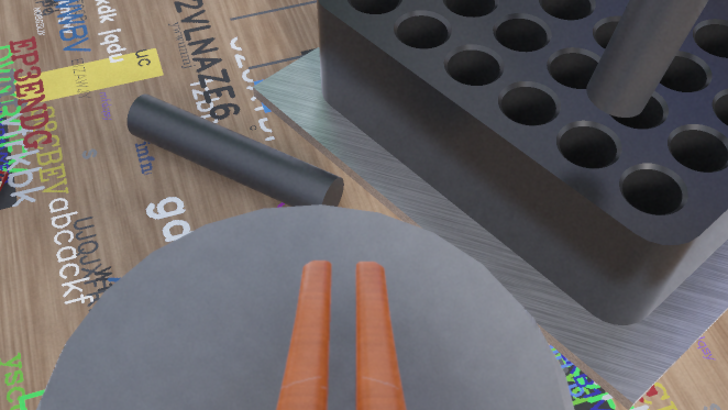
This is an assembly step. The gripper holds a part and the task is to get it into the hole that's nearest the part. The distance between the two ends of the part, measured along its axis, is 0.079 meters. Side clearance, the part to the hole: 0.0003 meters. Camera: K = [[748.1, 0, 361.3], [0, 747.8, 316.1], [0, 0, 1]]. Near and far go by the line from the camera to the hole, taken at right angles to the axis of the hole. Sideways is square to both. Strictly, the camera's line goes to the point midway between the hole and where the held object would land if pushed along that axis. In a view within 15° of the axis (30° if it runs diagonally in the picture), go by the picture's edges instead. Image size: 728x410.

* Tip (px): [615, 96]
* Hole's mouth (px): [589, 144]
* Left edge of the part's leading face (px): [587, 85]
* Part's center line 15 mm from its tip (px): [642, 47]
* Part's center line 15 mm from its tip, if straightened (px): [633, 48]
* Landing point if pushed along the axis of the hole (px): [595, 148]
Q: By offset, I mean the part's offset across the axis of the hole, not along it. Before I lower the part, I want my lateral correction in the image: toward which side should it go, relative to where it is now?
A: The left.
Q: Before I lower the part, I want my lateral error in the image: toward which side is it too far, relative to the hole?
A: The right.
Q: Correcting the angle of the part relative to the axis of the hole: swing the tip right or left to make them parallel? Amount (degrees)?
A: 7° right
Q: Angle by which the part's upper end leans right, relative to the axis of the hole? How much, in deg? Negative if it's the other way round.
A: 7
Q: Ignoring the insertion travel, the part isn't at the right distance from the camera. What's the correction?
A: Move it farther from the camera.
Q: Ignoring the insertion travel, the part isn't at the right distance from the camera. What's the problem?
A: It's too close to the camera.
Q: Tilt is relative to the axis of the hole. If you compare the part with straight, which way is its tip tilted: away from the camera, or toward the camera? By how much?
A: Toward the camera, 5 degrees
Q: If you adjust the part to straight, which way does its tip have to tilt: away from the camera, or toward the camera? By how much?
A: Away from the camera, 5 degrees
